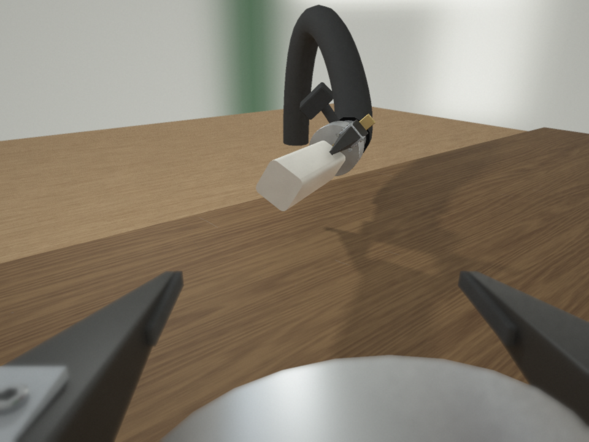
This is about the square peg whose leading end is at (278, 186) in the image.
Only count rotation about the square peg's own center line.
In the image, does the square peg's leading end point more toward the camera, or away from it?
Toward
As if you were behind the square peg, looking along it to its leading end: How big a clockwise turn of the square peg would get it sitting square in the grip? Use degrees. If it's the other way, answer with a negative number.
-15
